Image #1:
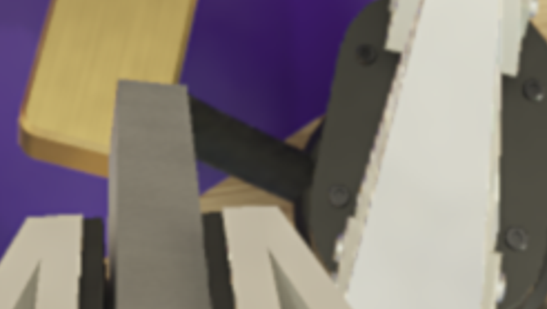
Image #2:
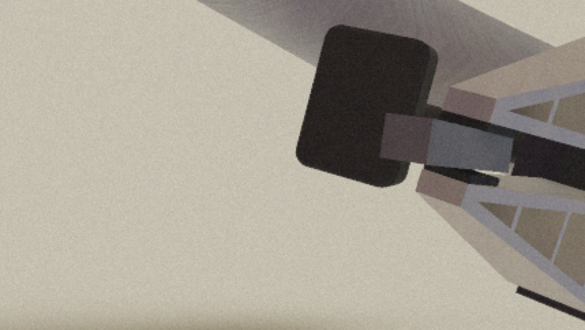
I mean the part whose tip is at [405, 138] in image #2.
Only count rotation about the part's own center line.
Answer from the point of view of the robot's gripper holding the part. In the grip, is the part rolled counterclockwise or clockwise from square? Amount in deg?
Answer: 9.4° clockwise
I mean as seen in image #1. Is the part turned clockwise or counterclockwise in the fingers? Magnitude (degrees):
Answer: 9.4° clockwise
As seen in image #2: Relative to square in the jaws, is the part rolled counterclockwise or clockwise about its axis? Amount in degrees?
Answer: 9.4° counterclockwise
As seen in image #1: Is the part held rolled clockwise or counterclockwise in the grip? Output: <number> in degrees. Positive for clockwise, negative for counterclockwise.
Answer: +9.4
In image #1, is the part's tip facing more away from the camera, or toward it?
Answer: away
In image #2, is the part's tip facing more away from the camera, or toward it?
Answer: toward
